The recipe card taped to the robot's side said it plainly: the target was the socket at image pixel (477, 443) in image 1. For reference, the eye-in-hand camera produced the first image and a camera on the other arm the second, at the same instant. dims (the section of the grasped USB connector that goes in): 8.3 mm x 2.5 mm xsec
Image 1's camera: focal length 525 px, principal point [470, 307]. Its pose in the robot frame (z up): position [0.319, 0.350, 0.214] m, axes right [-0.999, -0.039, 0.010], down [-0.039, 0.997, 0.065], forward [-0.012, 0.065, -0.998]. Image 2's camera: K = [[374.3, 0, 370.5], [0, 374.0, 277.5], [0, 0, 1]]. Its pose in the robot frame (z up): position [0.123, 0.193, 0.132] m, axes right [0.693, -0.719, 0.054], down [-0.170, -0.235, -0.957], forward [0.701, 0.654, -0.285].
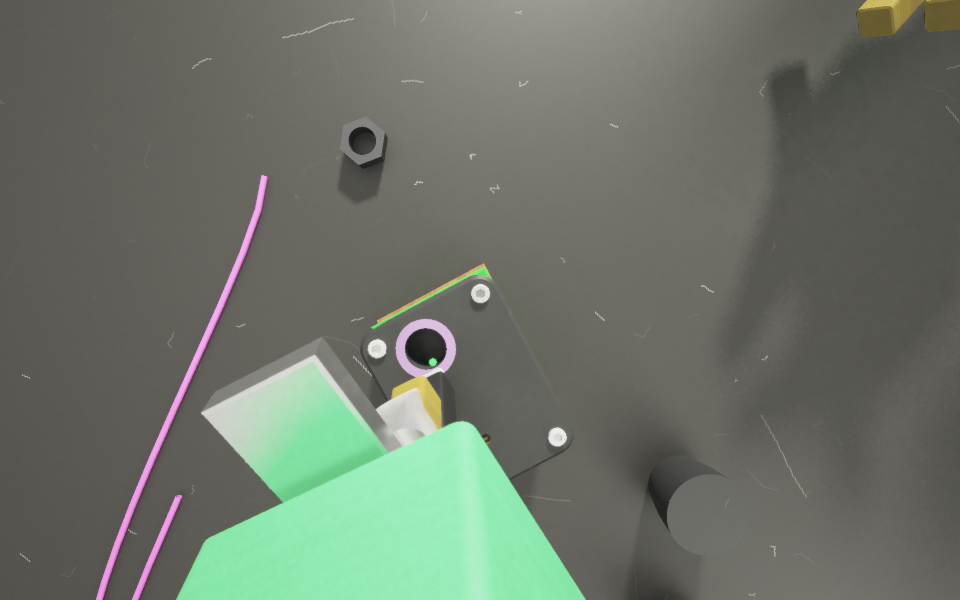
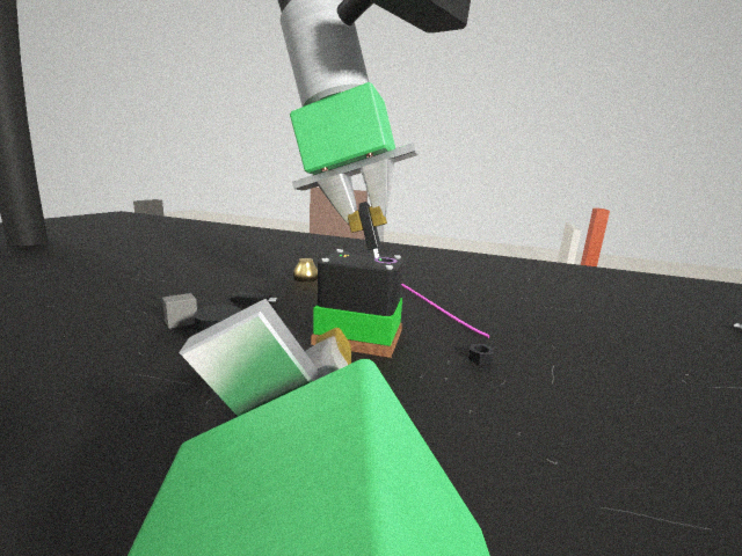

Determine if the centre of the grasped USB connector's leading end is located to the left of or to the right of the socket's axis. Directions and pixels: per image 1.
Left
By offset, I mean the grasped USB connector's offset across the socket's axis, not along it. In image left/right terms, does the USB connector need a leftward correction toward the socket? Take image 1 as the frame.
No
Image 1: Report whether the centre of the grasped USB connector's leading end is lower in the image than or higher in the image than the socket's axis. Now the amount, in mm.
20.1 mm higher
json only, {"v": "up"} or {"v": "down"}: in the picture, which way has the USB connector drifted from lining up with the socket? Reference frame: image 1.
{"v": "up"}
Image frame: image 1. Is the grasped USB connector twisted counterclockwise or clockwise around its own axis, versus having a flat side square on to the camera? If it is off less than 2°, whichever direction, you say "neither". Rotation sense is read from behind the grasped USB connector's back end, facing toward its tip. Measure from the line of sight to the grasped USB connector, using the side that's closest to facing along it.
Counterclockwise
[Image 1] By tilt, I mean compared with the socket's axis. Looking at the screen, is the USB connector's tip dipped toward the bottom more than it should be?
No
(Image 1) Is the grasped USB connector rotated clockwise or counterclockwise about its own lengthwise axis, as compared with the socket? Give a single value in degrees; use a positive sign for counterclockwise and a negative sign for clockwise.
0
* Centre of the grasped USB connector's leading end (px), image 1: [430, 375]
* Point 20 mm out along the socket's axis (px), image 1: [479, 469]
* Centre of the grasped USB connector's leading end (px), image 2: [377, 257]
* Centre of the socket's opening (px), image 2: [345, 256]
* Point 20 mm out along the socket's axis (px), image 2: [346, 230]
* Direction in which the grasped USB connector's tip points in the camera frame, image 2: [0.25, 0.96, 0.09]
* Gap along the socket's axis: 0.8 mm
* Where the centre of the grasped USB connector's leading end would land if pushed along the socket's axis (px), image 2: [377, 258]
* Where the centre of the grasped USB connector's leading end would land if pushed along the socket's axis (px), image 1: [430, 375]
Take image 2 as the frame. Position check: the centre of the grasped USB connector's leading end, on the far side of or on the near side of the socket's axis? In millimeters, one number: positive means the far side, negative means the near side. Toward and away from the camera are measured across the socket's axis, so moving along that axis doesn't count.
-3.6
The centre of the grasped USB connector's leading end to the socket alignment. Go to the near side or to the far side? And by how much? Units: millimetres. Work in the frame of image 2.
3.6 mm to the far side
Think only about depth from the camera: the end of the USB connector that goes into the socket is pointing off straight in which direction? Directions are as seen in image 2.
Toward the camera
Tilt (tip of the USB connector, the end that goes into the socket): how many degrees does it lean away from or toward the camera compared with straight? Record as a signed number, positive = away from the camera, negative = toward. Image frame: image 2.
-12°
